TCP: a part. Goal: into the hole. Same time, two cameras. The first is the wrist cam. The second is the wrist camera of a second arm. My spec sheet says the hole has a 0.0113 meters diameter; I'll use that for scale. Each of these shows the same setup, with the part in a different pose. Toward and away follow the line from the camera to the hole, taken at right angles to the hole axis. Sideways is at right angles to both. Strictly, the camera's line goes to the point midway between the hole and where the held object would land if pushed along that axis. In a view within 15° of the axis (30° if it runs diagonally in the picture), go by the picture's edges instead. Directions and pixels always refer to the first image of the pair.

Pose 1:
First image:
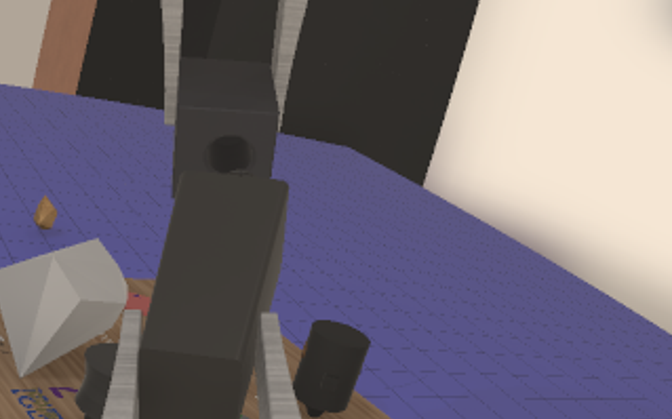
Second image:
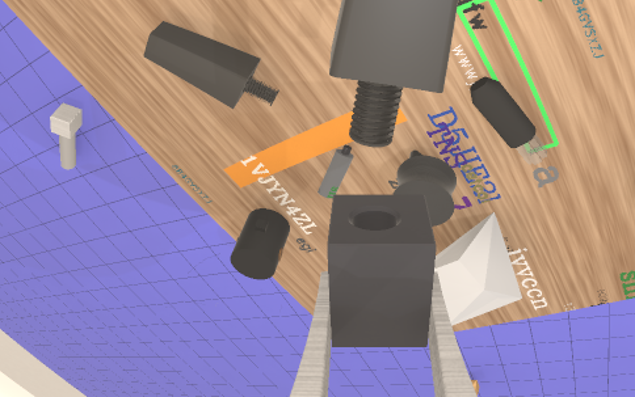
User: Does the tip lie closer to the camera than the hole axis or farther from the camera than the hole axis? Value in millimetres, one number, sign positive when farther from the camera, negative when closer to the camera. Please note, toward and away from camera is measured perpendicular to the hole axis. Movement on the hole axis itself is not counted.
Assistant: -4.4
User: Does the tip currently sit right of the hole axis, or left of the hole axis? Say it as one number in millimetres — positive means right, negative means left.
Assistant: 2.0
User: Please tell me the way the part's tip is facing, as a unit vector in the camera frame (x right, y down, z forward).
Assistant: [0.17, -0.55, 0.82]

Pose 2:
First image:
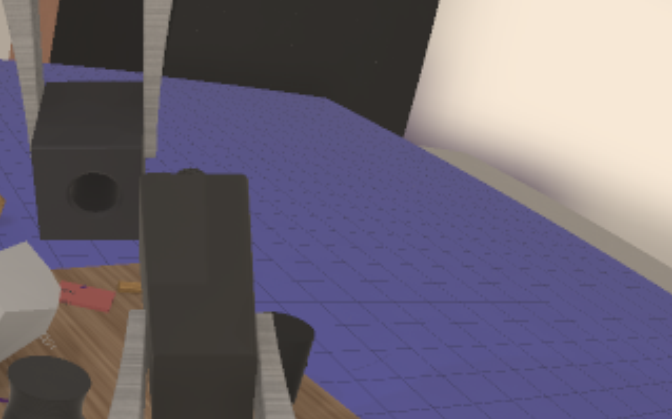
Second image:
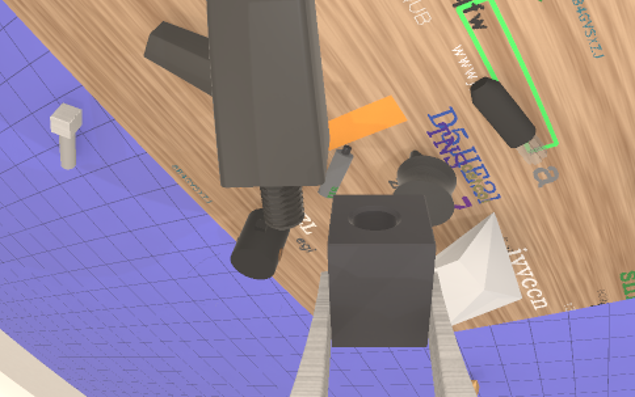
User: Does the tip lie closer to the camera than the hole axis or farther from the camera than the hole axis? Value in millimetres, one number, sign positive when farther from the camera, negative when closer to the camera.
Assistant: -4.6
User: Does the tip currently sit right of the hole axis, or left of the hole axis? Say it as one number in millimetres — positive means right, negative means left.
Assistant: 21.7
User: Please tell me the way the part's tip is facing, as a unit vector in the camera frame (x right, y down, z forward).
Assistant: [-0.02, -0.56, 0.83]

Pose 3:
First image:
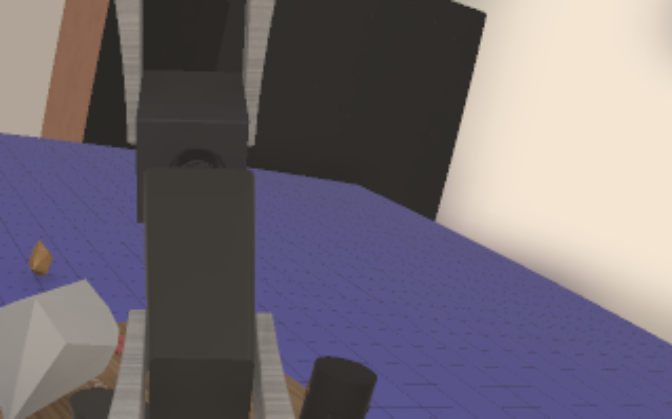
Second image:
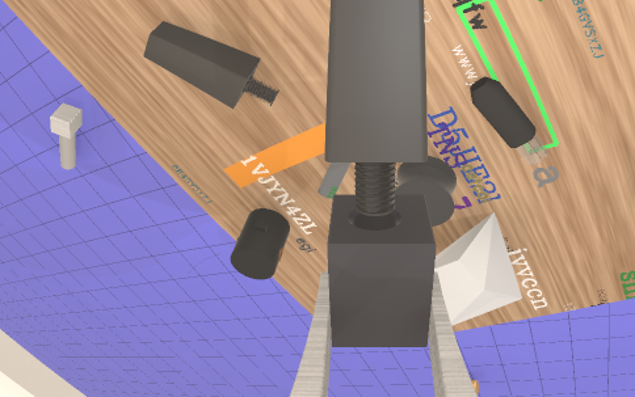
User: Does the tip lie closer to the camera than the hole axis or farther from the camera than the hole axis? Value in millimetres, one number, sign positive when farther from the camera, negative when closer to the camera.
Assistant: 0.0
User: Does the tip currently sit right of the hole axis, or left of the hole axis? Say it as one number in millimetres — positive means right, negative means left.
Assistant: 0.0
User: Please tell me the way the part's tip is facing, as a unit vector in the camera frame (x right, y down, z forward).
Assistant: [0.01, -0.59, 0.81]

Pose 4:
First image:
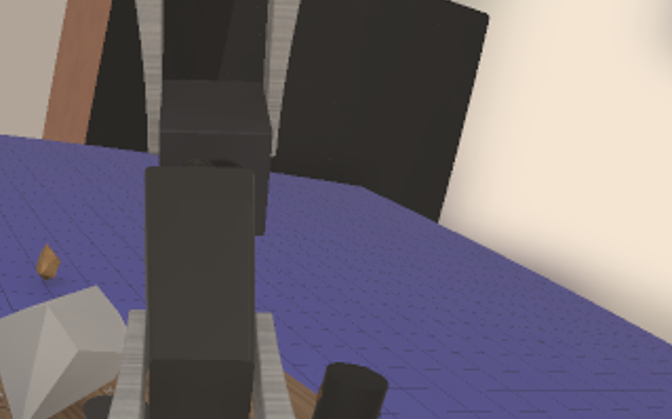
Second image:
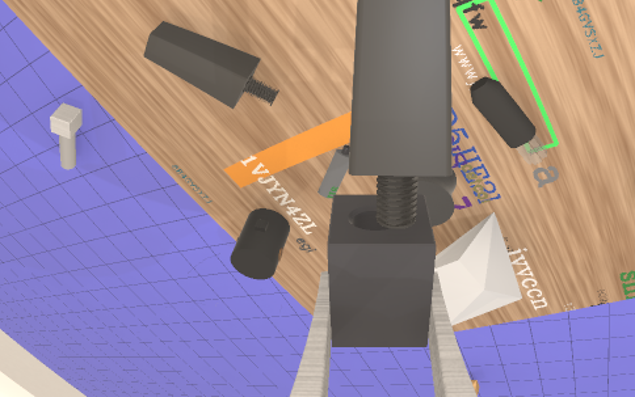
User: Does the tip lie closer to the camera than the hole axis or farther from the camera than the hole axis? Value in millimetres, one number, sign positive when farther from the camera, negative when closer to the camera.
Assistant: -2.2
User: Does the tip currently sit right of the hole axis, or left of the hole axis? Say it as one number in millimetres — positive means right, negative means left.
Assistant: -5.0
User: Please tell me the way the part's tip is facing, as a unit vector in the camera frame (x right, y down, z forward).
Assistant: [0.01, -0.60, 0.80]

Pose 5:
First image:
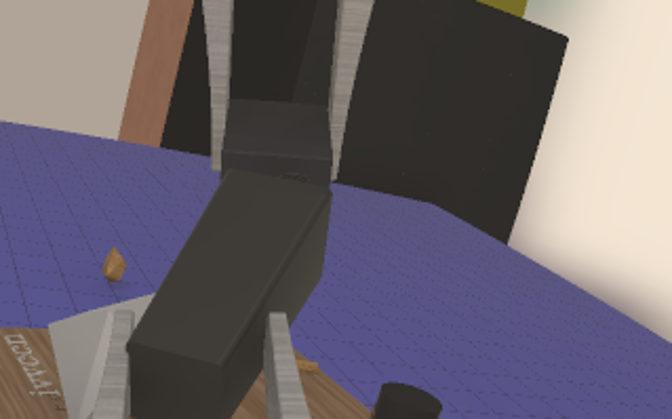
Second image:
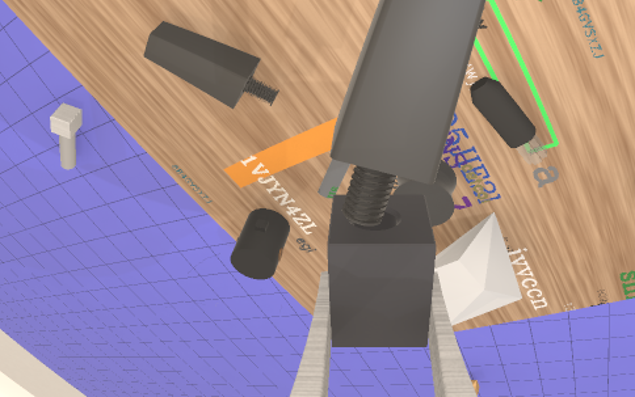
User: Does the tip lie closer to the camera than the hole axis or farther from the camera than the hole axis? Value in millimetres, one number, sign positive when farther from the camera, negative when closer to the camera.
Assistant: -5.9
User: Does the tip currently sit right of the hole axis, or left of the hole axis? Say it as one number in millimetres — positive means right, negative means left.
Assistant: 3.7
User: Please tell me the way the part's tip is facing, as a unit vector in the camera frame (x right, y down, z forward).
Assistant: [0.37, -0.54, 0.76]

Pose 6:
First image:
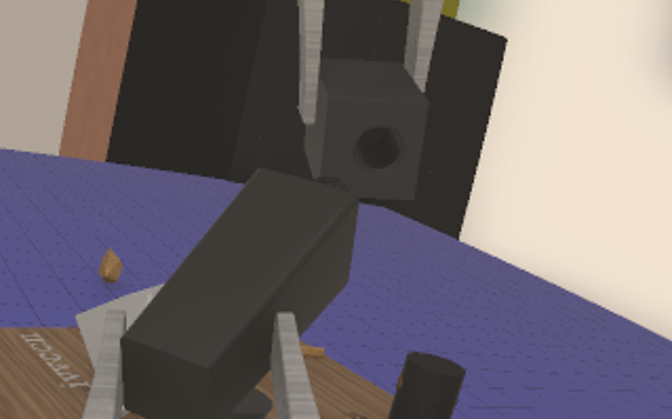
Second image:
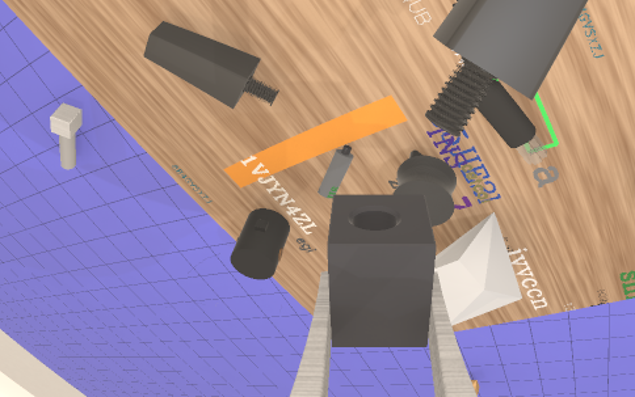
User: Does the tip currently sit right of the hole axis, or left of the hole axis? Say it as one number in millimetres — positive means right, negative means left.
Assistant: -14.1
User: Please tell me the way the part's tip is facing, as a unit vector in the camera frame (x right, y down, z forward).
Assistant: [0.49, -0.52, 0.70]
